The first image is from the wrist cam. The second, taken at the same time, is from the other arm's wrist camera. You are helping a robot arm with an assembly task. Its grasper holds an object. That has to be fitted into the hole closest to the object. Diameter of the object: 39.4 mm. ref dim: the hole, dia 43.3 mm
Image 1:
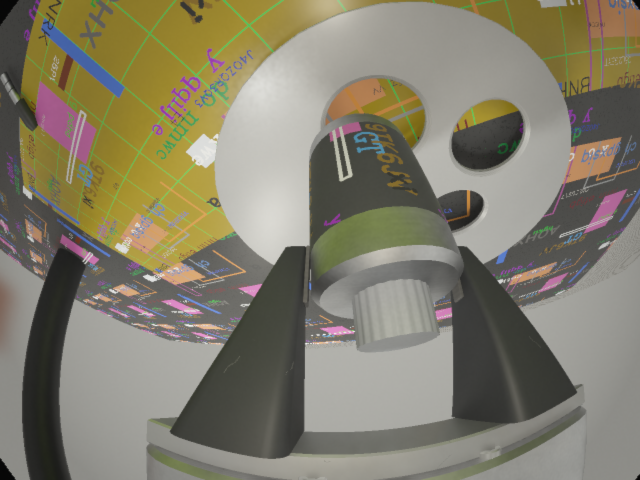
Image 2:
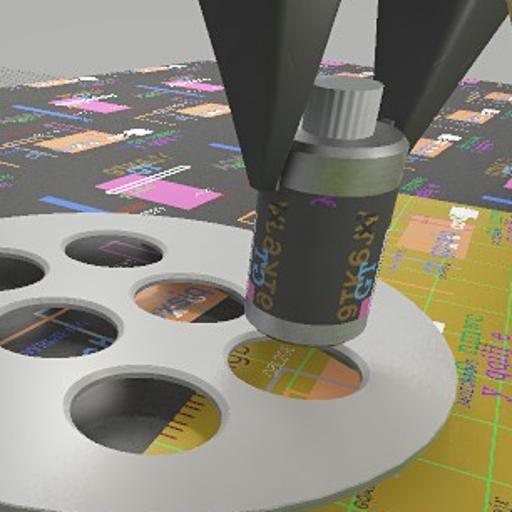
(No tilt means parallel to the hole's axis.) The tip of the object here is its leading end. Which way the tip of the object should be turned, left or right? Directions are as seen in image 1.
It should be turned to the right.
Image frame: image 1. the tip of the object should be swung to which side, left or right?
right
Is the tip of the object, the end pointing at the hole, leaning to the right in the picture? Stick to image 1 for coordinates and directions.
No
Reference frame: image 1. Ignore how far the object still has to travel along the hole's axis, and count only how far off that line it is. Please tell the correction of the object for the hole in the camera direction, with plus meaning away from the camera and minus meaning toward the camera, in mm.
-5.2 mm
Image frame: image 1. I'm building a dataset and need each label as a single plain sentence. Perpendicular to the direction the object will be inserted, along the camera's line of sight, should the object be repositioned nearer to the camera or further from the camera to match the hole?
It should be repositioned nearer to the camera.
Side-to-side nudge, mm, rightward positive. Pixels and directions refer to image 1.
10.2 mm
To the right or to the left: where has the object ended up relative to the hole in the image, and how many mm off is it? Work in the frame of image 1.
To the left, 10.2 mm
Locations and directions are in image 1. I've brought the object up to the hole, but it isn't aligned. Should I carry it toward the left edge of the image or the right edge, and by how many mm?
The right edge, 10.2 mm
